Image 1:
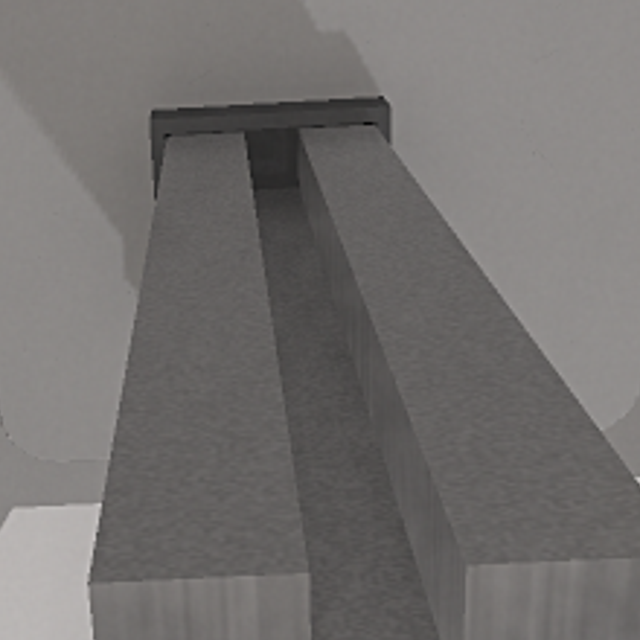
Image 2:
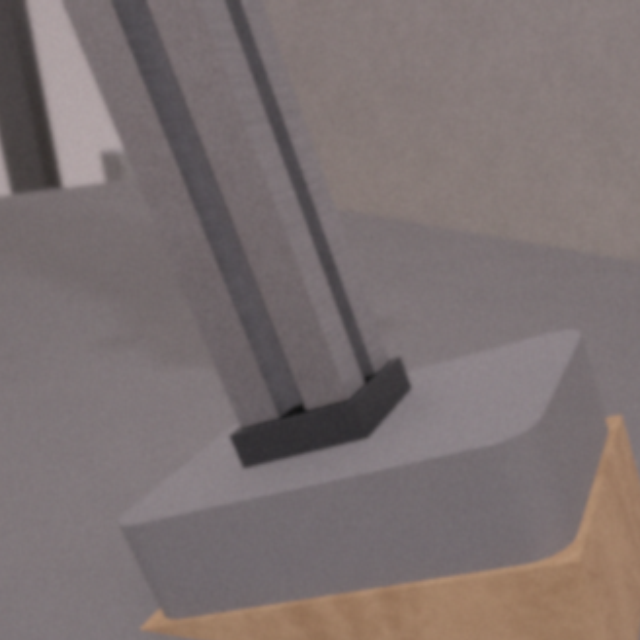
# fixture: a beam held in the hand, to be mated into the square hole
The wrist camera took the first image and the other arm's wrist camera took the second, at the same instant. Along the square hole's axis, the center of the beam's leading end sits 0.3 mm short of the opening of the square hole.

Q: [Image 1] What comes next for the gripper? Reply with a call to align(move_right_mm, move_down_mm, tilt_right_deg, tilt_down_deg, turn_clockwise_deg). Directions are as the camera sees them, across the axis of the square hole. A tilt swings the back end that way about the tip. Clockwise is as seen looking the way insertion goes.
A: align(-0.1, 0.0, 0, 1, 0)
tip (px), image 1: (274, 233)
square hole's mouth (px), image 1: (273, 233)
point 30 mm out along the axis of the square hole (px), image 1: (284, 290)
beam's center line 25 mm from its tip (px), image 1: (282, 277)
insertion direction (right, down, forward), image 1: [0.00, -0.45, 0.89]
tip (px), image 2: (316, 393)
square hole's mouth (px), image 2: (317, 394)
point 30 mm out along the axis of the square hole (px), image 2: (271, 278)
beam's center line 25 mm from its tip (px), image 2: (279, 296)
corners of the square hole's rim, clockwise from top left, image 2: (239, 430), (290, 389), (390, 360), (349, 401)
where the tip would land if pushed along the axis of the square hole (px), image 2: (317, 394)
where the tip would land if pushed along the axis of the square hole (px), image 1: (273, 233)
